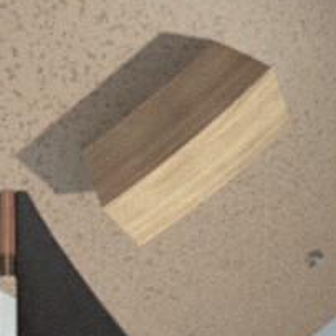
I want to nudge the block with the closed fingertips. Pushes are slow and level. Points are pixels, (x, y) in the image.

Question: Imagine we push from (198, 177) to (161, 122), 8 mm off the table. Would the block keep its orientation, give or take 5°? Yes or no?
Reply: No
